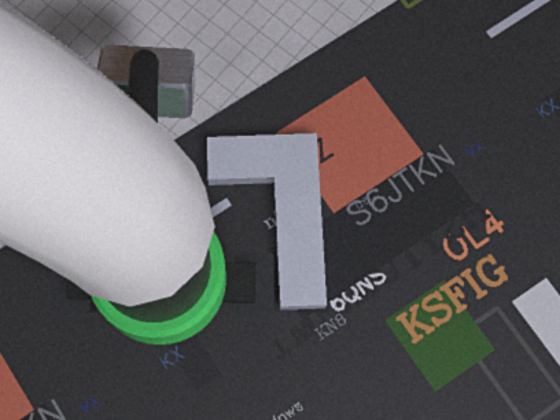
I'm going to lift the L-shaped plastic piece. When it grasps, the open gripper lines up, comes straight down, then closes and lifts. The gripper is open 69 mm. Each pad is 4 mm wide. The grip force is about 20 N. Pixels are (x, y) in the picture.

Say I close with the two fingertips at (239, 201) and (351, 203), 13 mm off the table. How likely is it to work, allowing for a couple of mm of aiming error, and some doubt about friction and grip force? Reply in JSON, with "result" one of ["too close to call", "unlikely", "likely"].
{"result": "too close to call"}
